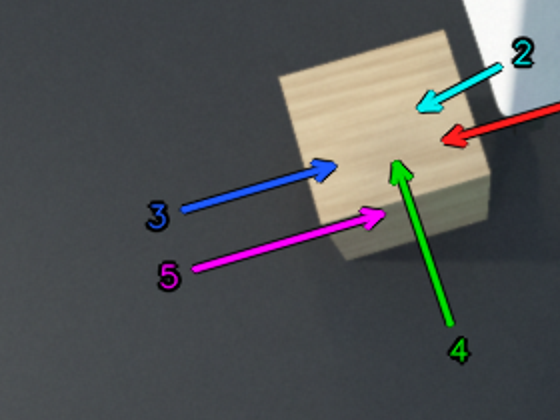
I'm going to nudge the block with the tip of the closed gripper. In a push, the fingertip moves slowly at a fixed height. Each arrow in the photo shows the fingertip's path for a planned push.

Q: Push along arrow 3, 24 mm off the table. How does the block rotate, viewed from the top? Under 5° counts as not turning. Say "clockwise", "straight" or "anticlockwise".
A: straight
